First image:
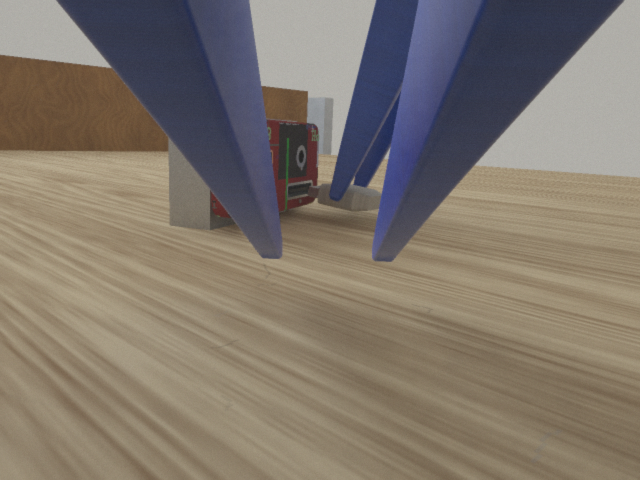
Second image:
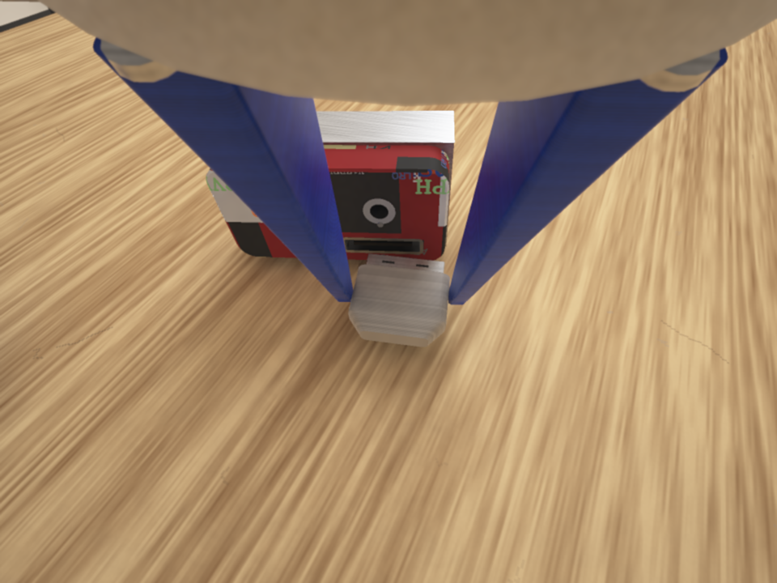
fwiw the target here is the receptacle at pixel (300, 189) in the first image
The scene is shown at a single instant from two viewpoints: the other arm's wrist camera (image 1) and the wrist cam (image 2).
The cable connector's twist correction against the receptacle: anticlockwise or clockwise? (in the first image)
The twist correction is anticlockwise.

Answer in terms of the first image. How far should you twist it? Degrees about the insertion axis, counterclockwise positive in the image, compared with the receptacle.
+3

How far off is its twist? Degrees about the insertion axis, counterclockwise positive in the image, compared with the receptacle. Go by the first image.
-3

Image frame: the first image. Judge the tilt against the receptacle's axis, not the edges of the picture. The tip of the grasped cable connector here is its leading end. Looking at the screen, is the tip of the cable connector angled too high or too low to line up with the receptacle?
Too high

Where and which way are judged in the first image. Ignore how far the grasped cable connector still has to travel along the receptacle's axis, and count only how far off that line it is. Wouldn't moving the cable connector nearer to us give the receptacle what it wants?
Yes

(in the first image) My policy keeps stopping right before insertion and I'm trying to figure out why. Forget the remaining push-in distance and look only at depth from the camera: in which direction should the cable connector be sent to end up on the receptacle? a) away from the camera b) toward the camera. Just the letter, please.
b

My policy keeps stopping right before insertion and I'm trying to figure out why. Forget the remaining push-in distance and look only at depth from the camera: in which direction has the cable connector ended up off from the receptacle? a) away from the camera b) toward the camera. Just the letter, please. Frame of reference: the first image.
a

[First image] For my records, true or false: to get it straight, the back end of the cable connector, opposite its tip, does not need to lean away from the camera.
False

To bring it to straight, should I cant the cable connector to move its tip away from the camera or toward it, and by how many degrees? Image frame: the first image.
Tip toward the camera, 3°
